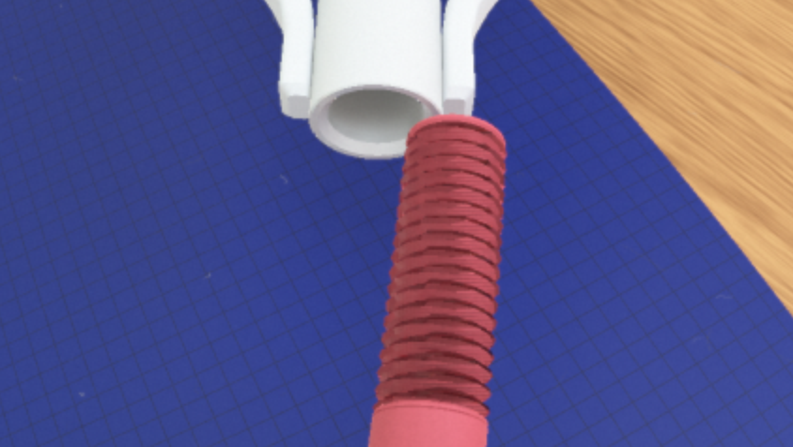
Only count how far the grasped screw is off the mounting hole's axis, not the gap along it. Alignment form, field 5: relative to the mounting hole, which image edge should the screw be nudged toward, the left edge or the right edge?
Left edge

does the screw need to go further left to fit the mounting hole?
yes

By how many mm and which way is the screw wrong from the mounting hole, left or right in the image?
16.2 mm right

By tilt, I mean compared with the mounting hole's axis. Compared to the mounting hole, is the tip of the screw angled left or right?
Right.

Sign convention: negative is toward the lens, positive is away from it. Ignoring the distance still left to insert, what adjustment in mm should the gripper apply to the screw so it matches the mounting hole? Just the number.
9.8

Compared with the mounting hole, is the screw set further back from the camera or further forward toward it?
Further forward
